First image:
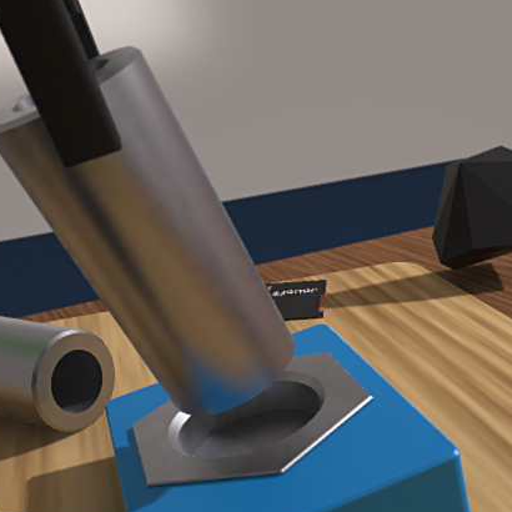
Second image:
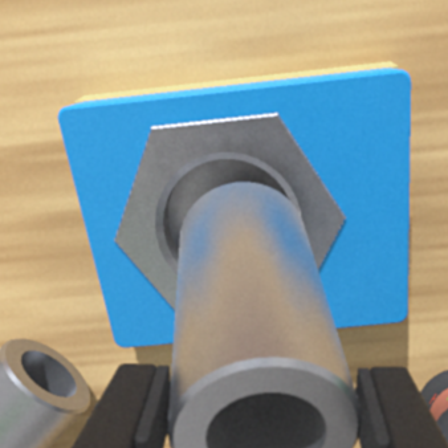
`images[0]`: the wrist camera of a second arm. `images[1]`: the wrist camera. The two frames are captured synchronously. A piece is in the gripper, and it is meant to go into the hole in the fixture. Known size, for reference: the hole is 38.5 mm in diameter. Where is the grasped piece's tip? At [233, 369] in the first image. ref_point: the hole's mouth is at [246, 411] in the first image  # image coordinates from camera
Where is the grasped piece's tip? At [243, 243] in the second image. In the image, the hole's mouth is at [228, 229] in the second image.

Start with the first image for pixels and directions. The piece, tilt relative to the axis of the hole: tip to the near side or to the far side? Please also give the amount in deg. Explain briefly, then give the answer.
If it were straight, the piece would be seen about 66° from end-on
It's seen about 62° from end-on
Its tail end leans 66 - 62 = 4° to the near side, so its tip points to the far side
So: Far side, 4°

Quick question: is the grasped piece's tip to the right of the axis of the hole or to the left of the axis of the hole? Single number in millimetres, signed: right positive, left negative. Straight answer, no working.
0.2

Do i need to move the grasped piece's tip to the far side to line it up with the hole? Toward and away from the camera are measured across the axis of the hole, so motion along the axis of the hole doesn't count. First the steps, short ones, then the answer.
The first image: tip at [233, 369], hole at [246, 411]
The second image: tip at [243, 243], hole at [228, 229]
Let g be the gap along the axis, d the offset away from the first image's camera, and s the offset to the right in the first image
s ≈ 0.2 mm
In the first image it looks 10.8 mm out along the axis: 0.89 g + 0.45 d = 10.8
In the second image it looks 4.5 mm across the axis (right is positive): -0.97 d - 0.25 s = 4.5
Solving: g = 14.5 mm, d = -4.7 mm
So: Yes

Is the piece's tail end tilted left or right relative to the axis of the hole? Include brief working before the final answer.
Tip at [233, 369]
50 mm back along its center line: [121, 185]
If it were straight, that would be at [162, 164]
The difference has a component of 45.4 px left
At about 4.82 px/mm, that's 45.4 / 4.82 = 9.4 mm
Its tail end leans asin(9.4 / 50) = 11° that way, so its tip points right
So: Left

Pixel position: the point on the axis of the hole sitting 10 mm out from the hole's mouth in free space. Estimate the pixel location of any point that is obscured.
[235, 377]

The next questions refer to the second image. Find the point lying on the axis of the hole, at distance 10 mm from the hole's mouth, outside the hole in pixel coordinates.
[226, 239]

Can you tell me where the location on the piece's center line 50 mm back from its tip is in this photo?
[257, 360]

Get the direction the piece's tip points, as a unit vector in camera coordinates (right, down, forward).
[-0.09, -0.63, 0.77]

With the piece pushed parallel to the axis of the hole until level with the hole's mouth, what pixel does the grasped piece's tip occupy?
[245, 228]

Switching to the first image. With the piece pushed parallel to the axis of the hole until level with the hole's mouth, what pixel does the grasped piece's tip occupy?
[250, 418]
